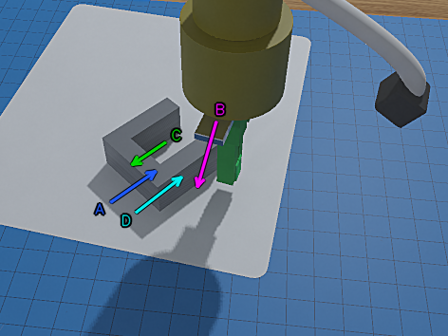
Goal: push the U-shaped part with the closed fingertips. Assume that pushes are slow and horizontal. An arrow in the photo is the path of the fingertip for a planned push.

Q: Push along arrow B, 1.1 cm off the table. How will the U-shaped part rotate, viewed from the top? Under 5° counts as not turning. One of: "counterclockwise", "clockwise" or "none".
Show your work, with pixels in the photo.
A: The push goes from (216, 122) to (197, 186).
In the photo, it goes mostly down.
The center of mass is at (158, 155).
The push's line passes right of the center of mass.
Pushing down, right of the center of mass, turns it clockwise.
Answer: clockwise
